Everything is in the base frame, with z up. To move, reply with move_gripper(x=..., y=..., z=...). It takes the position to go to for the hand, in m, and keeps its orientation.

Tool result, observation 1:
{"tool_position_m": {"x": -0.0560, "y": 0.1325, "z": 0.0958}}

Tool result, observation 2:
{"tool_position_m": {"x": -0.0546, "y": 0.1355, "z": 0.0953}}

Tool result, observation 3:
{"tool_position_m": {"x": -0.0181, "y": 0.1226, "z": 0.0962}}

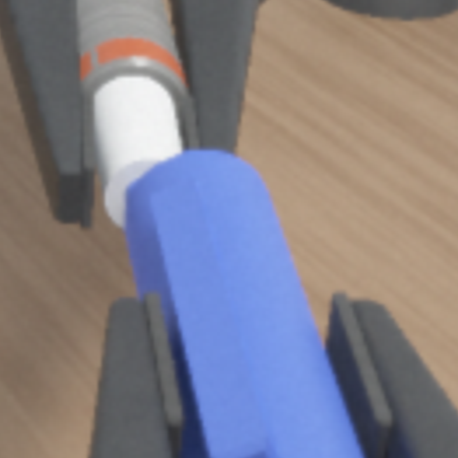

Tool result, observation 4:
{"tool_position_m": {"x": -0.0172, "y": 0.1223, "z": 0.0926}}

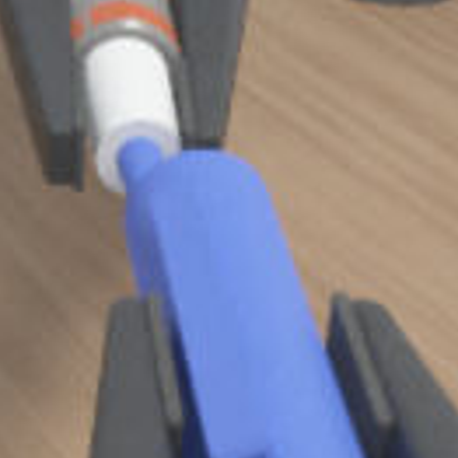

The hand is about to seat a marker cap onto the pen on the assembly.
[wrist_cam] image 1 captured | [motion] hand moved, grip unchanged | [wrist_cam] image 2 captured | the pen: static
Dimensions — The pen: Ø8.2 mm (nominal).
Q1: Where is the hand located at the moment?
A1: {"x": -0.0172, "y": 0.1223, "z": 0.0926}

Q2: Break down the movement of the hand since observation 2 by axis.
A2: {"x": 0.0374, "y": -0.0132, "z": -0.0027}
